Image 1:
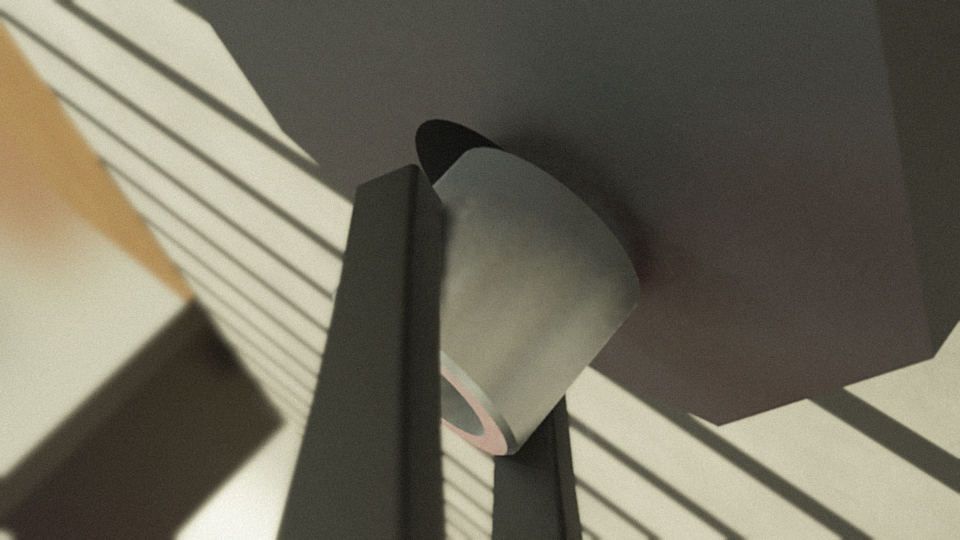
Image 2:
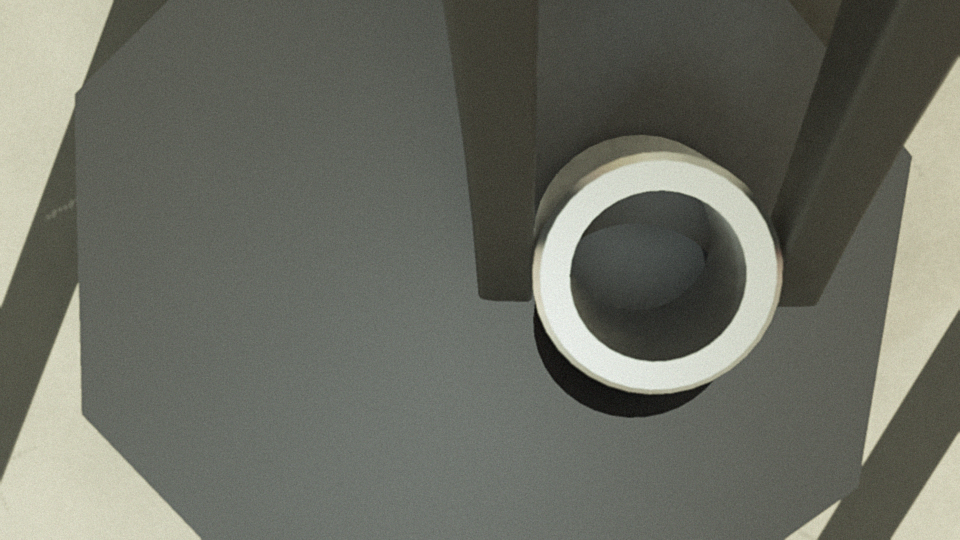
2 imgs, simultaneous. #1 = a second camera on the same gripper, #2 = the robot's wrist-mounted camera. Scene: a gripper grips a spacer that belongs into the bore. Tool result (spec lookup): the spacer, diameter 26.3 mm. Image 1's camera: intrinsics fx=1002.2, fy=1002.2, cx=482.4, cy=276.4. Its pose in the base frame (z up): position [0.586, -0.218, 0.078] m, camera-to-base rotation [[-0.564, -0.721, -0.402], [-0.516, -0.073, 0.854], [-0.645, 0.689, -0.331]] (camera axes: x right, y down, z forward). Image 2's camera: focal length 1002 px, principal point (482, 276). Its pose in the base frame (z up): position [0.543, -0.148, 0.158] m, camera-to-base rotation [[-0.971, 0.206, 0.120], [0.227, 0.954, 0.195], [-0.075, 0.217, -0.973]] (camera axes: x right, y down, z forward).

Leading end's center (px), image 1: (545, 234)
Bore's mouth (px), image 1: (494, 203)
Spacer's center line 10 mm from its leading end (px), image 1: (490, 296)
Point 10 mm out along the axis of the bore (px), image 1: (441, 257)
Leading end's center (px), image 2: (636, 239)
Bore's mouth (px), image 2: (633, 322)
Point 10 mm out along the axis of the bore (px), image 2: (639, 344)
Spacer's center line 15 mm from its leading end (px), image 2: (649, 263)
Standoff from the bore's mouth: 2 mm
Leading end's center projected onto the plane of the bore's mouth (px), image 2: (635, 235)
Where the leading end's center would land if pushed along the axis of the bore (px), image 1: (558, 220)

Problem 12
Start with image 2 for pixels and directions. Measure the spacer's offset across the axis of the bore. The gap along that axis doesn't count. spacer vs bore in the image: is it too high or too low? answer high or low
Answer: high

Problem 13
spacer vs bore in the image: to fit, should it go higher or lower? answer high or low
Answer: low

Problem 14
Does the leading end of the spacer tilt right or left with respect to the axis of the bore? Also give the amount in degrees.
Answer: 1 deg left

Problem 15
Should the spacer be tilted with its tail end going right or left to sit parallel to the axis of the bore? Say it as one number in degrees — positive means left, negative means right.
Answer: 1
